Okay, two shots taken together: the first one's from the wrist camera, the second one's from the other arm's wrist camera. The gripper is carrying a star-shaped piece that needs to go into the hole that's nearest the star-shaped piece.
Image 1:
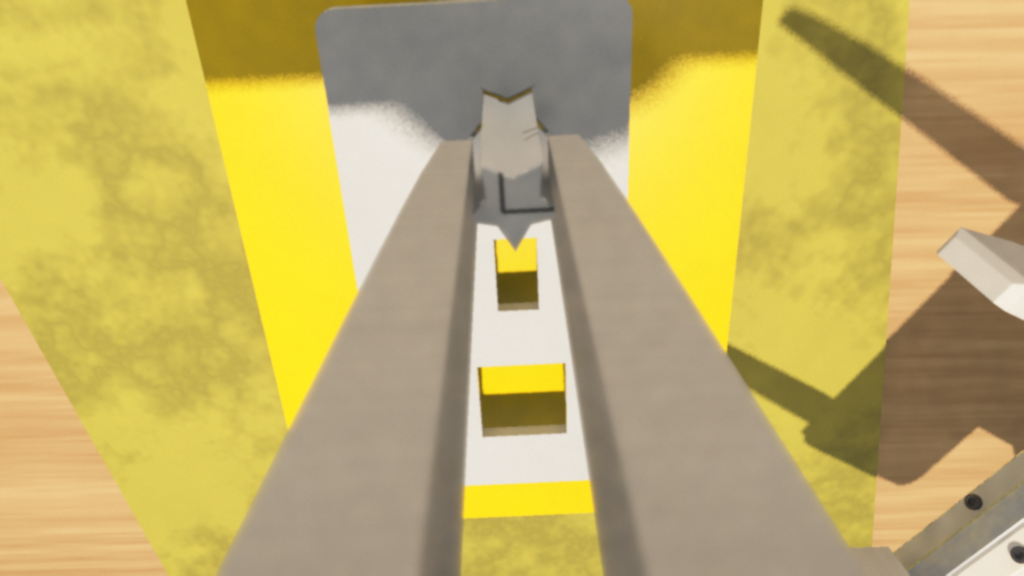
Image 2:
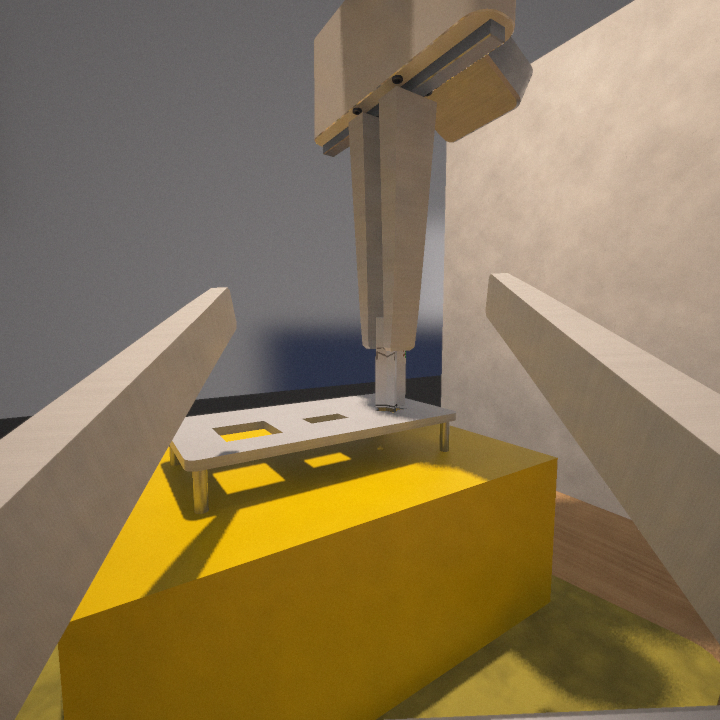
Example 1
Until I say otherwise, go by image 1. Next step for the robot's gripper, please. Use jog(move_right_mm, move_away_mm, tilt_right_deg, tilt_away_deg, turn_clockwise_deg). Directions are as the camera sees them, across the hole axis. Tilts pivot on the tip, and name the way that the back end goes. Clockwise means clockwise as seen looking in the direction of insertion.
jog(0.0, 0.0, 0, 0, 0)

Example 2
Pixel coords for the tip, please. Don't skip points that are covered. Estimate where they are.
(509, 124)

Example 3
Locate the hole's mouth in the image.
(509, 122)

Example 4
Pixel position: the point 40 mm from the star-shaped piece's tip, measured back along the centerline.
(512, 187)

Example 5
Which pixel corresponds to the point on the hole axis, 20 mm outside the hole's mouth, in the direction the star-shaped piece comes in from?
(510, 150)

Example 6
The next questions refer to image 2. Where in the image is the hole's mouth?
(388, 408)

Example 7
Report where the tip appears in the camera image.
(388, 405)

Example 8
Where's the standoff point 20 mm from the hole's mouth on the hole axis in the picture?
(388, 372)

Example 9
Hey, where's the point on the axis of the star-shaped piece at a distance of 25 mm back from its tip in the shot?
(389, 360)

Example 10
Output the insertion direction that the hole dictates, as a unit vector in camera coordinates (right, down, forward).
[0.00, 0.99, 0.10]

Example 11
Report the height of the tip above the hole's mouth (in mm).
2 mm

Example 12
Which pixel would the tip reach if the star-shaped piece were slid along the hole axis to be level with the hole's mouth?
(388, 408)

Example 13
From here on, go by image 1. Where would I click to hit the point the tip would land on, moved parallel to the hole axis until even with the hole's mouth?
(509, 122)
